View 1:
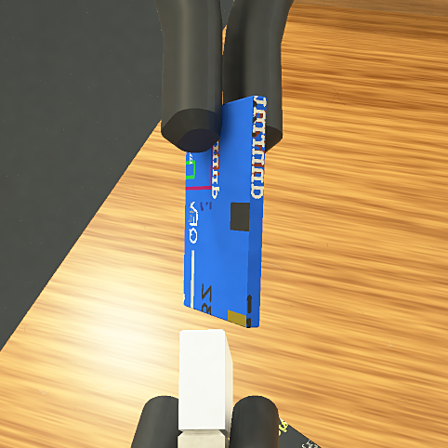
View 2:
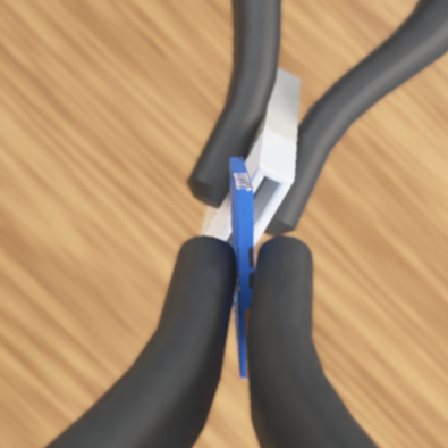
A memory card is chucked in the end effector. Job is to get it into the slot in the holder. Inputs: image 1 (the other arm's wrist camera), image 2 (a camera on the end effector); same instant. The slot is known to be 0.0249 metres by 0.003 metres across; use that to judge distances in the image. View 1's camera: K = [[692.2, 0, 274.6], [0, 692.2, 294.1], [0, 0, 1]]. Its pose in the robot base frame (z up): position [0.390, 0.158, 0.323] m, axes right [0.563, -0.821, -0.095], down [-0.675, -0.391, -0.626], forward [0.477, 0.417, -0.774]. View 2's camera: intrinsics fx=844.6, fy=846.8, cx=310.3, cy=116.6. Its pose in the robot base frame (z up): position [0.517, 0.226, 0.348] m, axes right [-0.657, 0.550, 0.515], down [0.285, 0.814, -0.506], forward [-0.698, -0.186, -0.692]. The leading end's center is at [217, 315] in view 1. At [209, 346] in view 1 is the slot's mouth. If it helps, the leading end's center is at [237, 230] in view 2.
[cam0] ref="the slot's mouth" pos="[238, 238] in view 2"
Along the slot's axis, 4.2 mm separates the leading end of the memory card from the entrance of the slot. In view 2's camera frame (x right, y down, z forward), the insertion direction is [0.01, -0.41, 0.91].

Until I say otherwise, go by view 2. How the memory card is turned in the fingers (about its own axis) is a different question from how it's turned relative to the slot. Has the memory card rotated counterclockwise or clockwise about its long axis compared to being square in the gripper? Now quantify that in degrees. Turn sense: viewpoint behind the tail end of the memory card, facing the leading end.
1° counterclockwise
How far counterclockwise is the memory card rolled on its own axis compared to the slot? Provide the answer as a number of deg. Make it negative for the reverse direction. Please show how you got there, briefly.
Across its leading end, its midline runs from [231, 231] to [244, 230]
Matched to the slot, that would run from [231, 228] to [243, 233]
So it's rolled about 28° counterclockwise
So: +28
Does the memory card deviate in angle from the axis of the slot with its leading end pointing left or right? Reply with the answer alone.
left
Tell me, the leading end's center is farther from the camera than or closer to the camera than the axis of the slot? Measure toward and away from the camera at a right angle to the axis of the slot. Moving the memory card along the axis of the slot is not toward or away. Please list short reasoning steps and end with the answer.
View 2: leading end at [237, 230], slot at [238, 238]
View 1: leading end at [217, 315], slot at [209, 346]
Let g be the gap along the axis, d the offset away from view 2's camera, and s the offset to the right in view 2
s ≈ -0.3 mm
In view 2 it looks -1.1 mm out along the axis: 0.54 g + 0.84 d = -1.1
In view 1 it looks 4.8 mm out along the axis: 0.98 g - 0.17 d + 0.04 s = 4.8
Solving: g = 4.2 mm, d = -4.0 mm
So: closer
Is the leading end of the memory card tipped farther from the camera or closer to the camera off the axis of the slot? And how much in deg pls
21° farther
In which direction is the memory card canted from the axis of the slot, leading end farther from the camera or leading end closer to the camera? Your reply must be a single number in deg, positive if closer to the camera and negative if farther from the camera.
-21
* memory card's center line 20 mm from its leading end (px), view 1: [221, 186]
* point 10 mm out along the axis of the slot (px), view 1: [210, 286]
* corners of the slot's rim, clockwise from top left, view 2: [263, 176], [280, 184], [214, 295], [198, 288]
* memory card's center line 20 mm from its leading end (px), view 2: [242, 260]
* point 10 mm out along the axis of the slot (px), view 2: [232, 272]
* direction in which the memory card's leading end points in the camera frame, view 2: [-0.12, -0.07, 0.99]
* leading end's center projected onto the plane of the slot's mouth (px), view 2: [239, 217]
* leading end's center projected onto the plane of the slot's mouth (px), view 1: [217, 342]
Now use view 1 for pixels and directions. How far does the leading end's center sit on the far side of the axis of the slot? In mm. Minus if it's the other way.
-3.8
